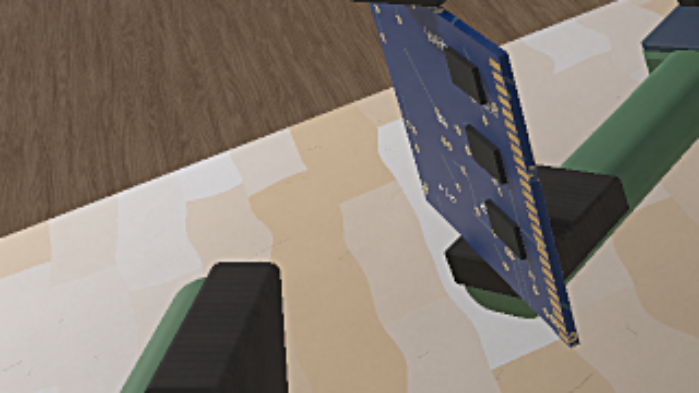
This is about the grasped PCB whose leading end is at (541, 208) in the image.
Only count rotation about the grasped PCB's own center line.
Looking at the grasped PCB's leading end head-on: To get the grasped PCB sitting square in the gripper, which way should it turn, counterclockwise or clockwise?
Counterclockwise
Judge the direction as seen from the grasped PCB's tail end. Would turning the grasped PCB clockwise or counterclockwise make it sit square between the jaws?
Clockwise
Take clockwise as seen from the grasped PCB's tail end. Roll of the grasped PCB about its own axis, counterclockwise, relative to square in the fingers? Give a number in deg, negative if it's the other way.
4
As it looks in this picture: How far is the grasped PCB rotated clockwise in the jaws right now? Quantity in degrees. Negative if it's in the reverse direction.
4
